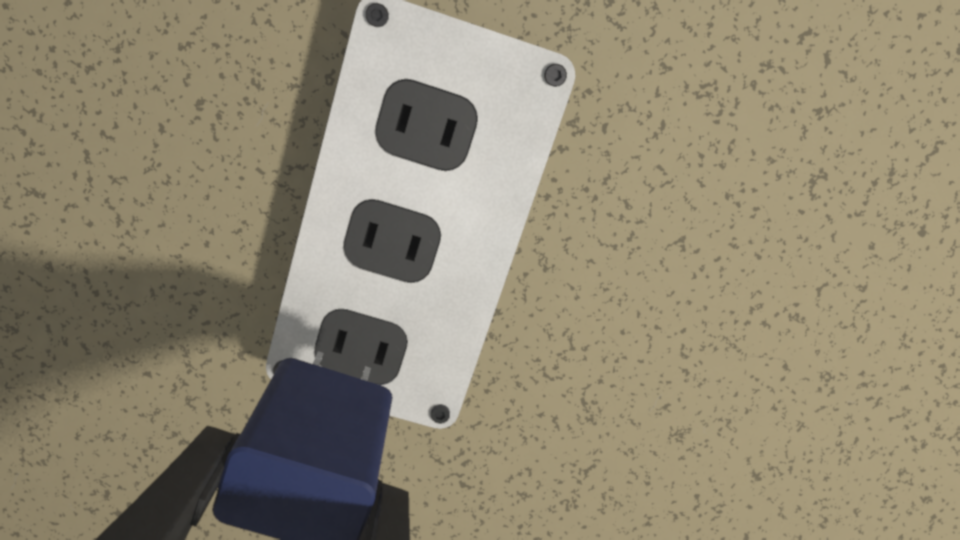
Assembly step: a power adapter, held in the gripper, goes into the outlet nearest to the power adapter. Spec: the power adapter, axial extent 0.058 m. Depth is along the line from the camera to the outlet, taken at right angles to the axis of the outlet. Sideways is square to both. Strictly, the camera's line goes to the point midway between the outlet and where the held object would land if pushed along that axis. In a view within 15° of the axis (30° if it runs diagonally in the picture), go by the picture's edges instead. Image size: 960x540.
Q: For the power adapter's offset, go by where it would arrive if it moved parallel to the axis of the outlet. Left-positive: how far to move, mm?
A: -3 mm

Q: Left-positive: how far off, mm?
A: 3 mm

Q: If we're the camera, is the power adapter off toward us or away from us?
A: toward us

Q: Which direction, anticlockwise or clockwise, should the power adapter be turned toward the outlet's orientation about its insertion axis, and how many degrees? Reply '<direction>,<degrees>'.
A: anticlockwise,2.5
